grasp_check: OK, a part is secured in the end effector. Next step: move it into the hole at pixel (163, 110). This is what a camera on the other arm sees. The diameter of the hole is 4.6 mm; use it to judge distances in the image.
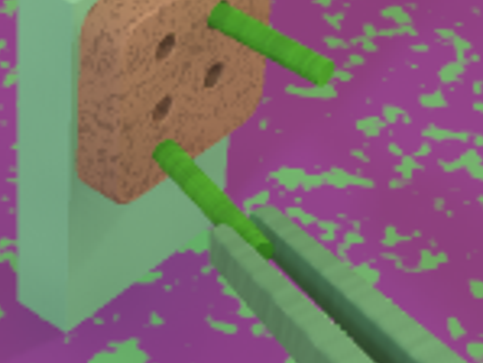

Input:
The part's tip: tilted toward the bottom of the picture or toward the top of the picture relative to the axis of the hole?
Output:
Up
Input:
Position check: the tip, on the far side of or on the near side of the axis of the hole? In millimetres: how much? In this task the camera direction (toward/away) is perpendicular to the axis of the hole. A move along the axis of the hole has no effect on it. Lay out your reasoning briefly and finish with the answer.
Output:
Tip at (164, 151), hole at (163, 110)
Gap along the axis ≈ 2.3 mm
Pushed straight in, it lands at (153, 144)
Its miss has a component of 9.2 px to the far side
Scale that way ≈ 3.15 px/mm
Offset = 9.2 / 3.15 = 2.9 mm
Final answer: Far side, 2.9 mm
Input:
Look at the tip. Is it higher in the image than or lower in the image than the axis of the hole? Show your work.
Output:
Tip at (164, 151), hole at (163, 110)
Gap along the axis ≈ 2.3 mm
Pushed straight in, it lands at (153, 144)
Its miss has a component of 33.8 px toward the bottom of the picture
Scale that way ≈ 6.36 px/mm
Offset = 33.8 / 6.36 = 5.3 mm
Final answer: Lower
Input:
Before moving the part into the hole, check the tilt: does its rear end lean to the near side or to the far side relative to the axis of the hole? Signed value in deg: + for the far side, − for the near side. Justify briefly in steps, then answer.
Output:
If it were straight, the part would be seen about 61° from end-on
It's seen about 47° from end-on
Its rear end leans 61 - 47 = 14° to the near side, so its tip points to the far side
Final answer: -14
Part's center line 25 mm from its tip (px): (249, 240)
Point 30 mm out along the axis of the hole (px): (312, 198)
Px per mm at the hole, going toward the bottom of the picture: 6.4
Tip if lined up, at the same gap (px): (174, 117)
